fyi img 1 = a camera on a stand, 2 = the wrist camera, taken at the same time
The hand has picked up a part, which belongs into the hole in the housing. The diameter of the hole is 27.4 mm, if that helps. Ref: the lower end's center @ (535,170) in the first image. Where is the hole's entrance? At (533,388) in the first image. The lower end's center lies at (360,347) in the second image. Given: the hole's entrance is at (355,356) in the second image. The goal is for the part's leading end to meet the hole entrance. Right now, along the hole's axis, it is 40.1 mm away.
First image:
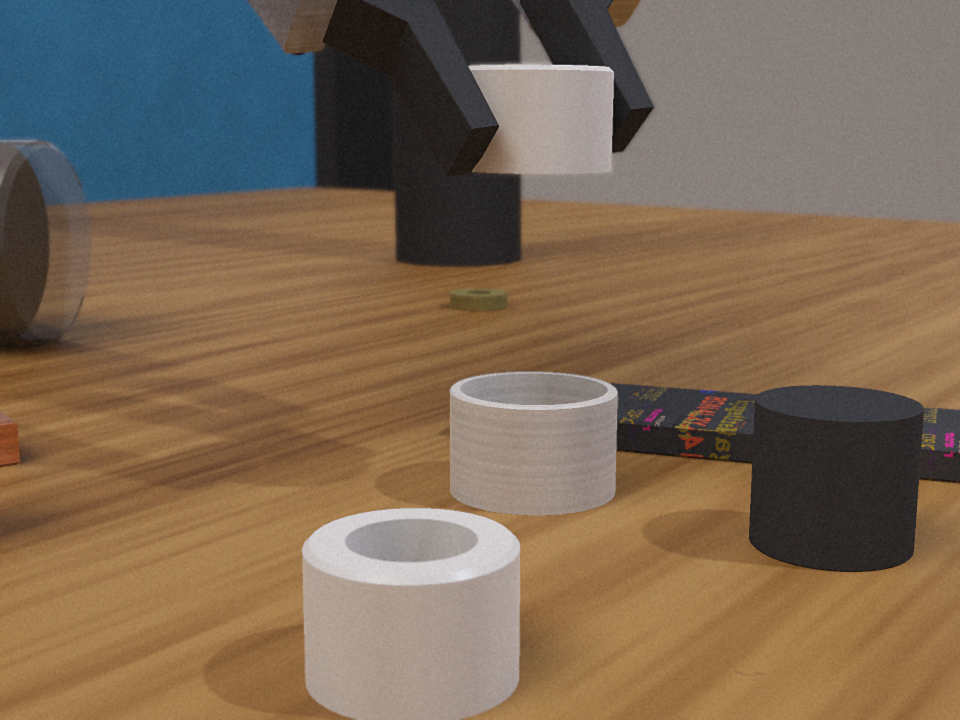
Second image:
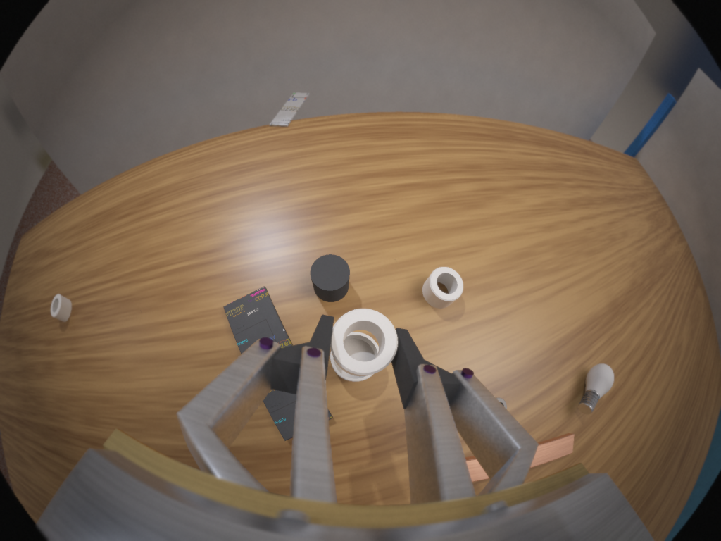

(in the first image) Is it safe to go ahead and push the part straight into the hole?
Yes. It's lined up and straight, so guide it straight in.
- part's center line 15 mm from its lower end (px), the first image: (536,85)
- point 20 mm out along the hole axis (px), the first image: (534,281)
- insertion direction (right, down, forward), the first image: [0.00, 0.98, 0.19]
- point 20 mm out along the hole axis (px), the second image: (357,352)
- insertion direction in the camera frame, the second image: [-0.08, 0.43, 0.90]
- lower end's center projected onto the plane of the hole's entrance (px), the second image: (355,356)
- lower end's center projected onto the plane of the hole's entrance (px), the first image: (533,388)

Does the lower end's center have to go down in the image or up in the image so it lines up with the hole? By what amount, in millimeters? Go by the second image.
0.0 mm

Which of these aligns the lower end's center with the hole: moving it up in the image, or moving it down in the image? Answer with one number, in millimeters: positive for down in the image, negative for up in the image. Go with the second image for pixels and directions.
0.0
